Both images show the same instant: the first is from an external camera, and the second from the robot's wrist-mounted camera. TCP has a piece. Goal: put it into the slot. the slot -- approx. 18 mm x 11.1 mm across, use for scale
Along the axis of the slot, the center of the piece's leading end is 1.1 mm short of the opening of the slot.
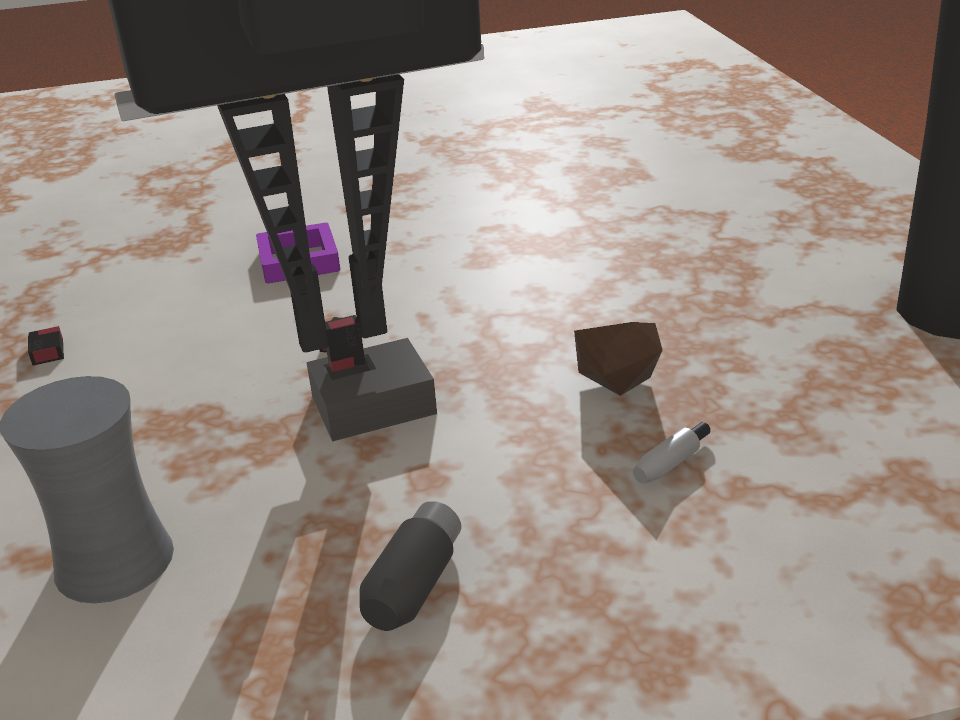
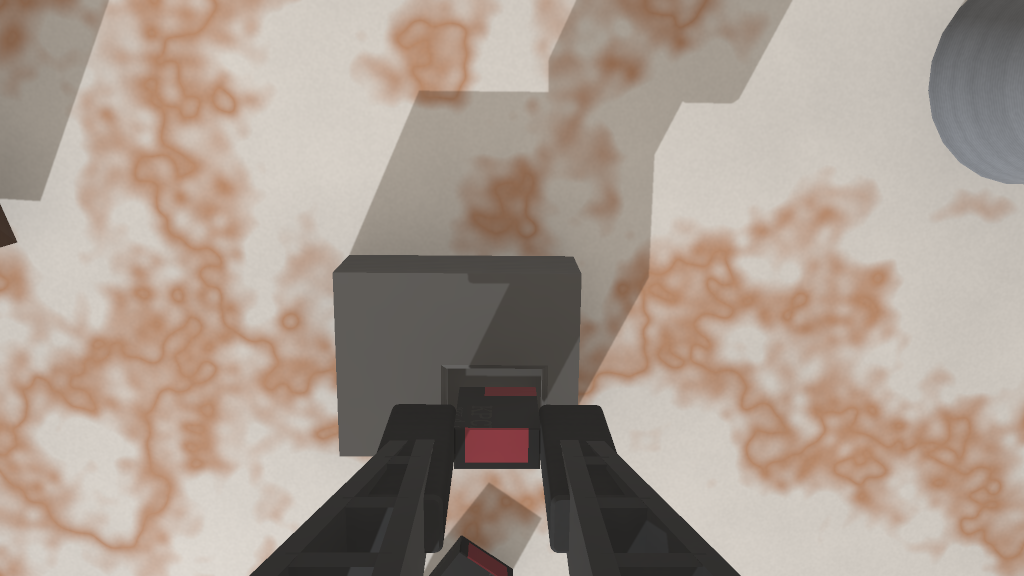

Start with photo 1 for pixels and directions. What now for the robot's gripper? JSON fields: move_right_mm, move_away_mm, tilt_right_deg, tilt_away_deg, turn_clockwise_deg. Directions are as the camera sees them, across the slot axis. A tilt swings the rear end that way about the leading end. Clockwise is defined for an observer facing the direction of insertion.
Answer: {"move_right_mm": 0.8, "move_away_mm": -0.7, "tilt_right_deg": 0, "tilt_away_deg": 0, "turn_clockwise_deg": 0}
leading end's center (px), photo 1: (347, 364)
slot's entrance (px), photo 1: (349, 367)
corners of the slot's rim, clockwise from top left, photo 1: (325, 365), (366, 355), (373, 368), (331, 378)
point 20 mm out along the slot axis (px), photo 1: (343, 326)
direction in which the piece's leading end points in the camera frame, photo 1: [0.06, 0.84, 0.54]
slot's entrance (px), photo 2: (494, 398)
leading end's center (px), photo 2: (497, 404)
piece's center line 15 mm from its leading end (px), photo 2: (497, 436)
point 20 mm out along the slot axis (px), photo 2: (493, 440)
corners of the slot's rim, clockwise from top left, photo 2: (446, 370), (542, 370), (541, 426), (446, 425)
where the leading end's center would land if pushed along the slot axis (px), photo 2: (497, 402)
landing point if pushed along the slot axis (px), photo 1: (347, 366)
